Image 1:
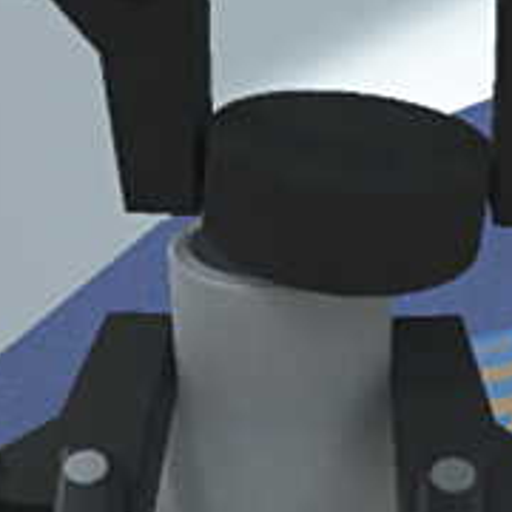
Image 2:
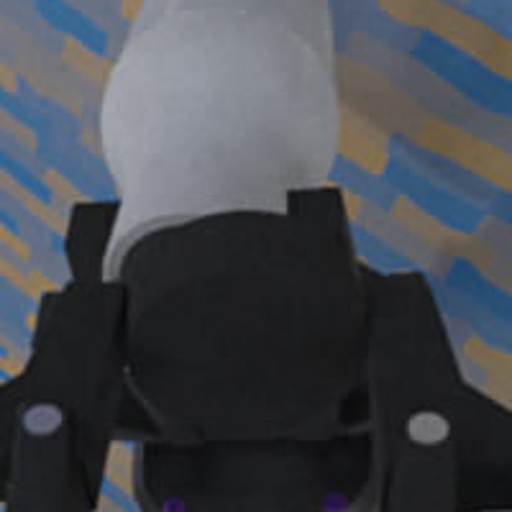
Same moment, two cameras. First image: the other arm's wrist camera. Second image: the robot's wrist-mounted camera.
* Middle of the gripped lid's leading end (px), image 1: (341, 229)
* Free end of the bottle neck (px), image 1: (280, 240)
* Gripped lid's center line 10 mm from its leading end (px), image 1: (350, 153)
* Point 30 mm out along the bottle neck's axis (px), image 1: (276, 1)
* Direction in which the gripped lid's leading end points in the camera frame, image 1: [-0.10, 0.96, 0.26]
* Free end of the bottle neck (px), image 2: (193, 285)
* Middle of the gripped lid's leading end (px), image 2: (243, 298)
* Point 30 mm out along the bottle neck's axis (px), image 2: (170, 435)
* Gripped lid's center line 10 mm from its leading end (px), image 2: (247, 346)
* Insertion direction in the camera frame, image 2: [-0.01, -0.41, 0.91]
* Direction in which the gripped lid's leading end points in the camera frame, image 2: [-0.11, -0.45, 0.88]
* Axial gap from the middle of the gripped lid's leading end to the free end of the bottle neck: 2.1 mm
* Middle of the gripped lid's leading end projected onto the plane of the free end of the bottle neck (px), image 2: (244, 289)
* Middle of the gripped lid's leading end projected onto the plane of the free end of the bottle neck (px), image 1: (341, 244)
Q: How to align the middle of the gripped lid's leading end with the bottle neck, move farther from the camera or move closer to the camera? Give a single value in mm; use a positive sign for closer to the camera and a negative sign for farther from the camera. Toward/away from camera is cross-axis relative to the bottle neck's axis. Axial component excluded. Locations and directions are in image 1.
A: -1.5
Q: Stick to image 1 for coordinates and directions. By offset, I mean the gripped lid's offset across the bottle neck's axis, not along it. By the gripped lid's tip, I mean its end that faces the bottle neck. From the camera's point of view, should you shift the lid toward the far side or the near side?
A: The far side
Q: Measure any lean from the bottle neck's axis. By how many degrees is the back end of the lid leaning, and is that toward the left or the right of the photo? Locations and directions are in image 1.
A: 6°, toward the right.
